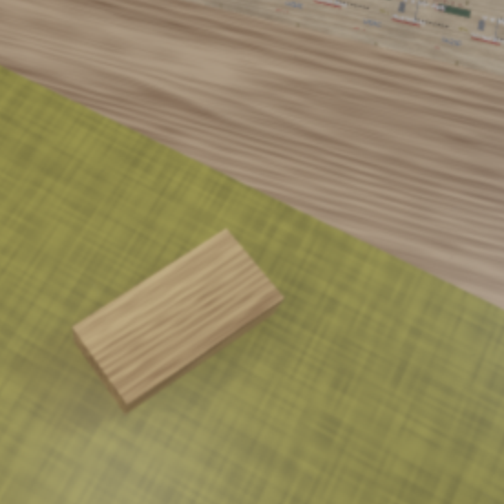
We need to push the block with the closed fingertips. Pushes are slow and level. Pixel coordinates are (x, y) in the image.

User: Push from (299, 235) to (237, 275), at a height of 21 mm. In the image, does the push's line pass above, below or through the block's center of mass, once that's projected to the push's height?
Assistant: Through it

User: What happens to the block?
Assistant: It slides along with almost no turn.
